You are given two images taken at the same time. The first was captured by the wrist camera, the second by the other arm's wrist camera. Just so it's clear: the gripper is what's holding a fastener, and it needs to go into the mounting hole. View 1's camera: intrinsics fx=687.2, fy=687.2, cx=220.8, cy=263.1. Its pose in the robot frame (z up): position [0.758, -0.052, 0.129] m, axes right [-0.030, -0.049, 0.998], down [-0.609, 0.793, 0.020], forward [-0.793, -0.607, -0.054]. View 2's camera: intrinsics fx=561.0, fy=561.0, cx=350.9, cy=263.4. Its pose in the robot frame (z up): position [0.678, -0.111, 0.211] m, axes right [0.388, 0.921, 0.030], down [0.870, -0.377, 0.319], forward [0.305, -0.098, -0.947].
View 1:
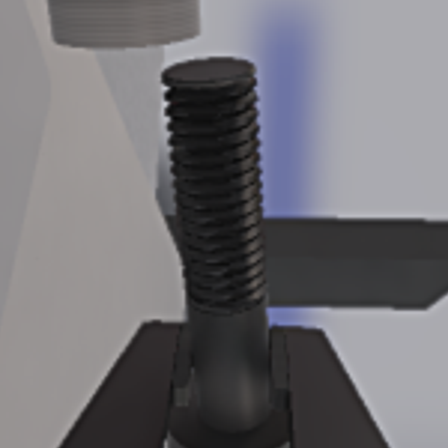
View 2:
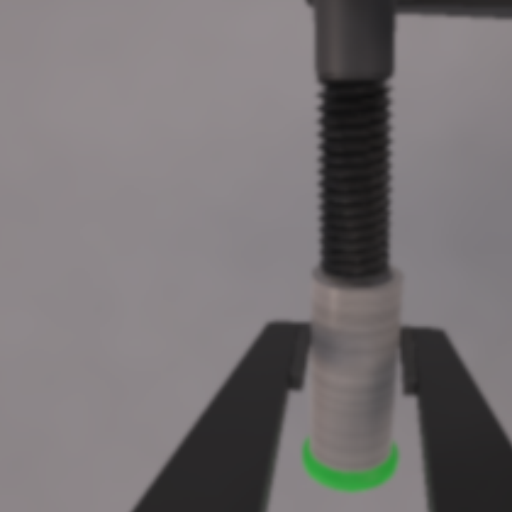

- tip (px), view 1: (208, 68)
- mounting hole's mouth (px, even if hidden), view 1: (127, 35)
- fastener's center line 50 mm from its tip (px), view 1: (233, 392)
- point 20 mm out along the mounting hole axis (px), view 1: (141, 195)
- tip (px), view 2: (354, 270)
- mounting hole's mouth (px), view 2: (357, 273)
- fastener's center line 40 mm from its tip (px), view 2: (354, 8)
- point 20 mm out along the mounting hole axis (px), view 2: (362, 166)
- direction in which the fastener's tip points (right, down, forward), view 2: [0.00, 0.93, 0.38]
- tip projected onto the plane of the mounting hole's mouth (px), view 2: (353, 293)
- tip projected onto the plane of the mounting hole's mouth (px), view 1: (206, 31)
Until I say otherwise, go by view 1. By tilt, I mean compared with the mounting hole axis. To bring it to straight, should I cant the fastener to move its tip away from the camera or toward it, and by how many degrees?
Tip away from the camera, 2°
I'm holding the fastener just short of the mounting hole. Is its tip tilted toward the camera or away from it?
Toward the camera.
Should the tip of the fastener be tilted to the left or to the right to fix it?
The tip should be tilted to the right.
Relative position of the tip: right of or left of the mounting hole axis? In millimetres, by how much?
right, 9 mm
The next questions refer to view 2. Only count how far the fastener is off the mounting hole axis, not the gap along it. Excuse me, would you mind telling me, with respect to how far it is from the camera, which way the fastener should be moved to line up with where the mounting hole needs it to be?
Farther from the camera
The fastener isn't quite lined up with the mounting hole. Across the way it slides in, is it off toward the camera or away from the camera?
toward
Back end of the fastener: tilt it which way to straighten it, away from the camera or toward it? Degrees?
Away from the camera, 2°
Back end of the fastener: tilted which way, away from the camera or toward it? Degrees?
Toward the camera, 2°
